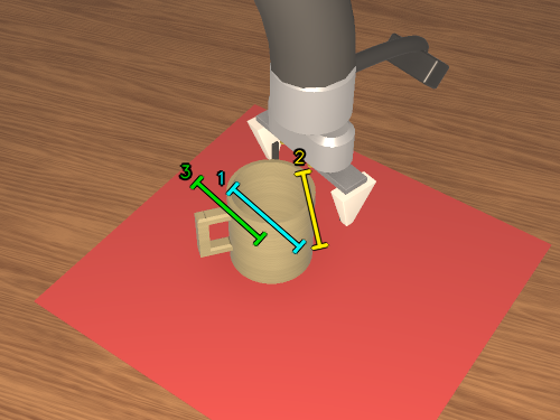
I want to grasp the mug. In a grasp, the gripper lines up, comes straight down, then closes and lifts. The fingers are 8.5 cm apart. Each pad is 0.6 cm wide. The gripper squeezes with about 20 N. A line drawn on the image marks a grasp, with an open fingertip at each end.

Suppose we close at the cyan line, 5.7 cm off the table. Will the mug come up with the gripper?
Yes.
